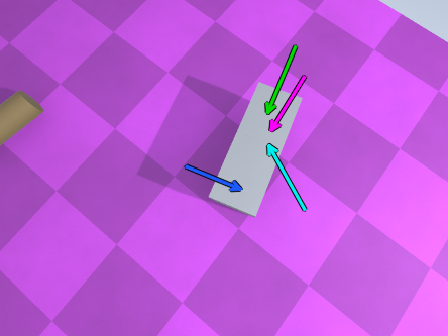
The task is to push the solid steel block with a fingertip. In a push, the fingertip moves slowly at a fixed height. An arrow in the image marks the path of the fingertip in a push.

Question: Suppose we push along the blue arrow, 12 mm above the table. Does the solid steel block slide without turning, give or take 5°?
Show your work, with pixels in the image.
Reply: The push goes from [186, 166] to [240, 188].
In the image, it goes mostly right.
The center of mass is at [256, 153].
The push's line passes below the center of mass.
Pushing right, below the center of mass, turns it counterclockwise.
Answer: No
